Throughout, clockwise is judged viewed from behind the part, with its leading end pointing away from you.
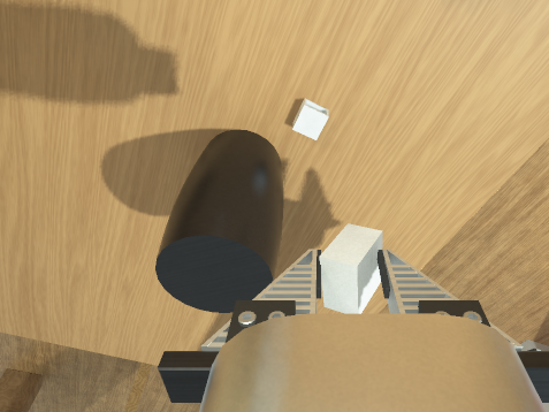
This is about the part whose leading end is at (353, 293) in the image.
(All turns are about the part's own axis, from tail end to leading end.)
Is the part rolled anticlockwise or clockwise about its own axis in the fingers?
Clockwise

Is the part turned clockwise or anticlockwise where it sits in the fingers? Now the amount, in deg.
28 deg clockwise
